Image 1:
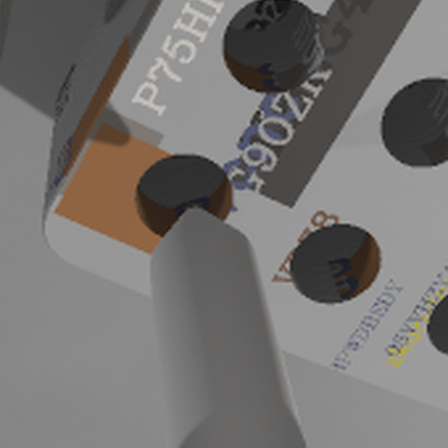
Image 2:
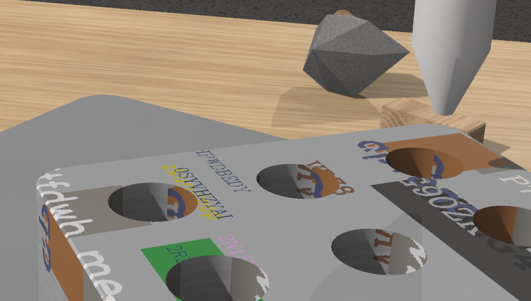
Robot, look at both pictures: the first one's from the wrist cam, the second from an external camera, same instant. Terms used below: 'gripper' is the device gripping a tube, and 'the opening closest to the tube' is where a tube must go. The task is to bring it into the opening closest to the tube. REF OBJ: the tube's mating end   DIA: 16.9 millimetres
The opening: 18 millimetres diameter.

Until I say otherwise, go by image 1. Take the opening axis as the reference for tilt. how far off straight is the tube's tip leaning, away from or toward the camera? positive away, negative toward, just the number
-2°

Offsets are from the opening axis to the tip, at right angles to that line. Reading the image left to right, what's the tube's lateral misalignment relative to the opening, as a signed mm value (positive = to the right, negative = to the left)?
+1 mm

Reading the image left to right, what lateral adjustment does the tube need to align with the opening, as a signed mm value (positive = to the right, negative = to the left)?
-1 mm

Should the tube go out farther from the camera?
Yes

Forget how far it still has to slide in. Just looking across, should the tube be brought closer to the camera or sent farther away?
farther away

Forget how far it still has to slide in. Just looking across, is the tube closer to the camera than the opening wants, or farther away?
closer
